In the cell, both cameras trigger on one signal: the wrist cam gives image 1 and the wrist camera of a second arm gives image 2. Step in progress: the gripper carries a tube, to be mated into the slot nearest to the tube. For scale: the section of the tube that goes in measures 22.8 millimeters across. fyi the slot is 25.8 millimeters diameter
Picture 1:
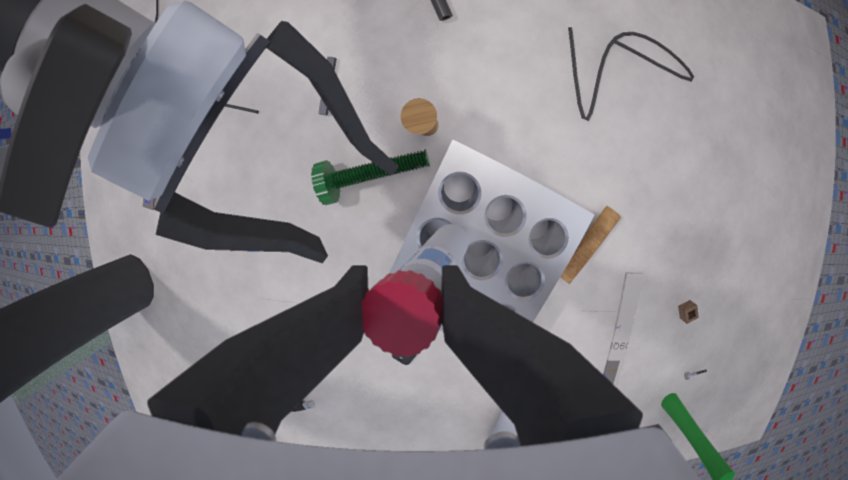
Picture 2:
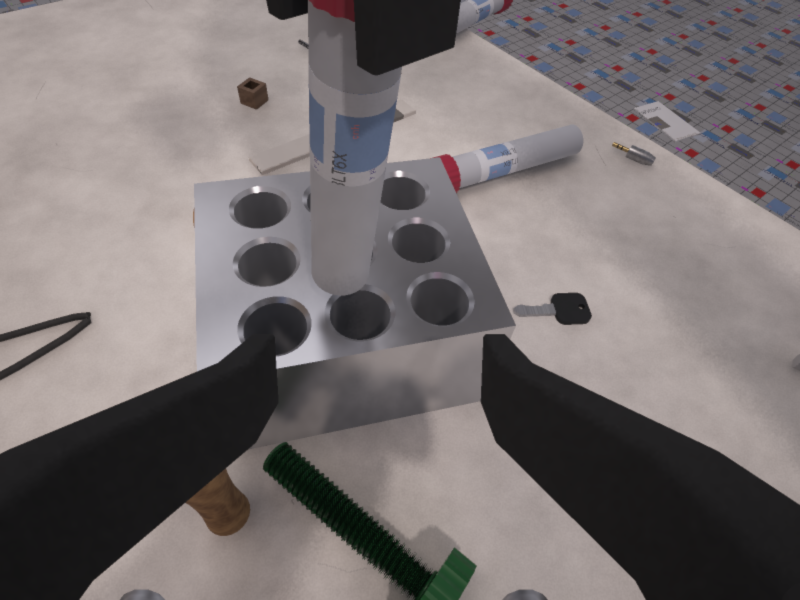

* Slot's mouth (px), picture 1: (437, 238)
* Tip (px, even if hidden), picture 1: (451, 241)
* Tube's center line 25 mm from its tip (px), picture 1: (445, 250)
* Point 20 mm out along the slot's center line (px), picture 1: (435, 245)
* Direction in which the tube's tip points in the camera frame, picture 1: [0.22, -0.21, 0.95]
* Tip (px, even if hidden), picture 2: (340, 272)
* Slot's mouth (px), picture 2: (360, 311)
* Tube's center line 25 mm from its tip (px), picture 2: (343, 234)
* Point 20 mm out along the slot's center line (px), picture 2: (360, 281)
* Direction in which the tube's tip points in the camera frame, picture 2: [-0.14, 0.51, 0.85]
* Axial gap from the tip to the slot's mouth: 17.8 mm
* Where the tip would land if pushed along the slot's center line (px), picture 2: (341, 298)
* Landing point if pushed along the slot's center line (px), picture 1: (451, 235)
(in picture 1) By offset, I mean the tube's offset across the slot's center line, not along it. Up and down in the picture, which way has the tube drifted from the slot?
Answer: Up
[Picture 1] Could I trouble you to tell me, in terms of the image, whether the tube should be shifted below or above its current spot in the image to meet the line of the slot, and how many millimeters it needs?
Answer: Below, 2.5 mm
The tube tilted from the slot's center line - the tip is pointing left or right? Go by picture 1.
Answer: Right
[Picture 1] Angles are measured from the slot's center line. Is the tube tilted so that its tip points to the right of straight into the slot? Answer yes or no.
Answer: yes
